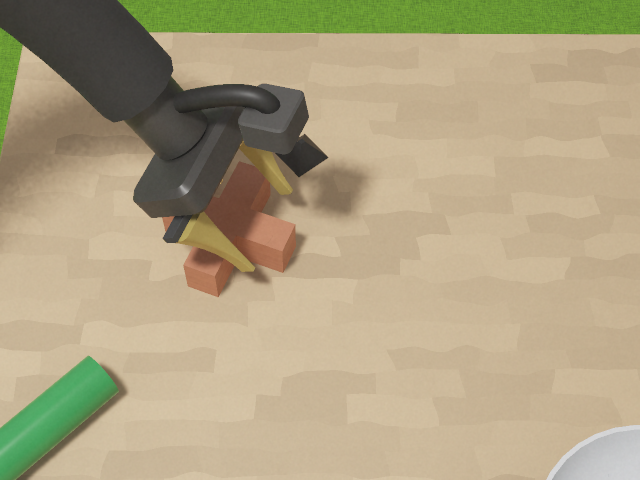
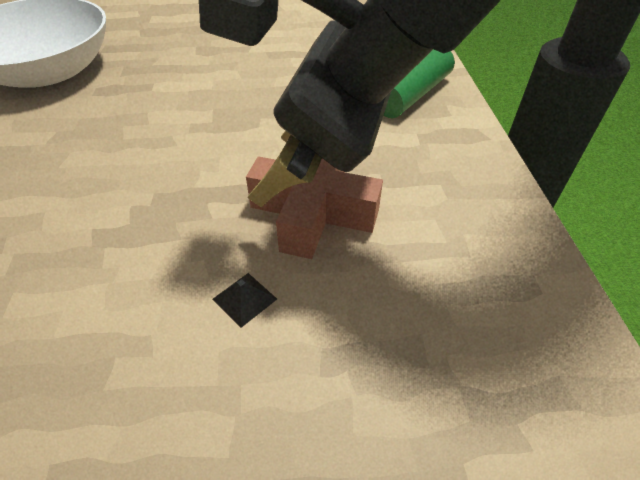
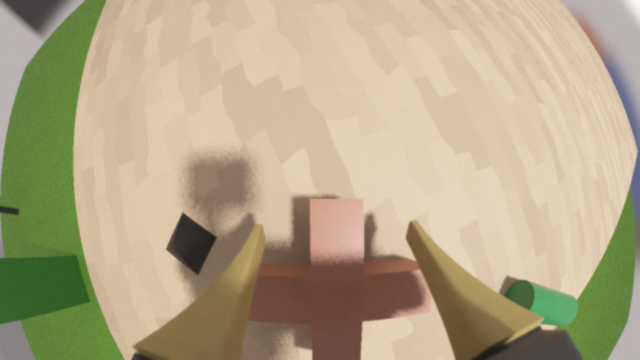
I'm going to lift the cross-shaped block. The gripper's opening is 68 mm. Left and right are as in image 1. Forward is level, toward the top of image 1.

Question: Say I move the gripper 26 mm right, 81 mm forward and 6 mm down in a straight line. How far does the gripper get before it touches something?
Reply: About 22 mm
